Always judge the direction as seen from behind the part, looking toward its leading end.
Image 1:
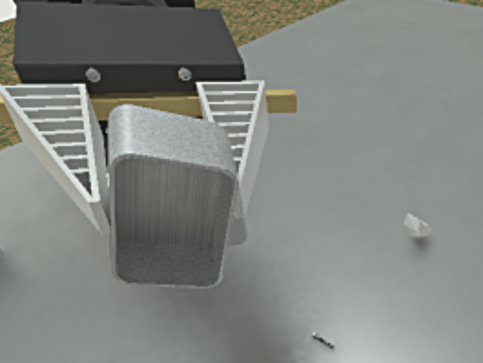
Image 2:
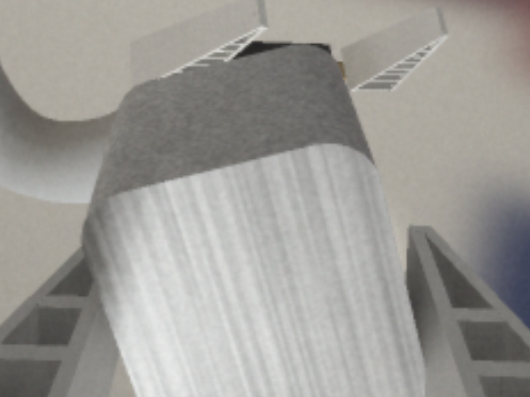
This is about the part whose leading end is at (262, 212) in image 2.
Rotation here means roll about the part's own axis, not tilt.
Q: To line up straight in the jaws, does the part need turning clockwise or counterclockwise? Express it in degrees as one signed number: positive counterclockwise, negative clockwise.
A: -14.4
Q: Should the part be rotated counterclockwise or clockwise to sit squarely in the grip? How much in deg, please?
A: 14.4 deg clockwise
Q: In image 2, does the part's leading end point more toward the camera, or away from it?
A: away
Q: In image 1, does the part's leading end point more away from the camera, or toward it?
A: toward
